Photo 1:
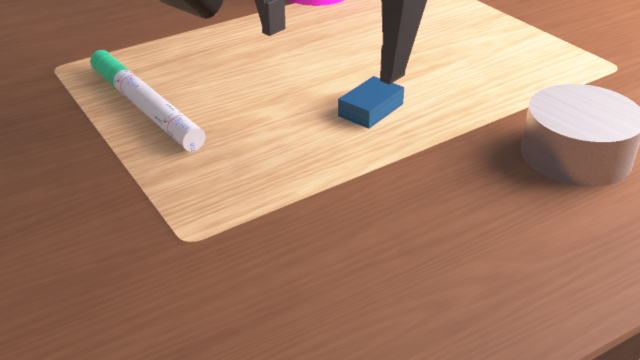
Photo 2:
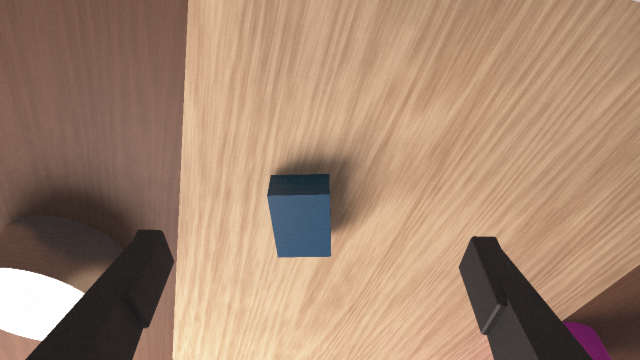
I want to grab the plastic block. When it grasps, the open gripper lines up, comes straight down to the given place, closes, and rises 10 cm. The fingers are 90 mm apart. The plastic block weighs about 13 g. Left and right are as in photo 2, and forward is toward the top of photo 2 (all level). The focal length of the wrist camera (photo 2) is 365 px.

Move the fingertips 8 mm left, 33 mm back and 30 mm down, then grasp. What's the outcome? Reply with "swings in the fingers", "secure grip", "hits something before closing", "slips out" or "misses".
misses
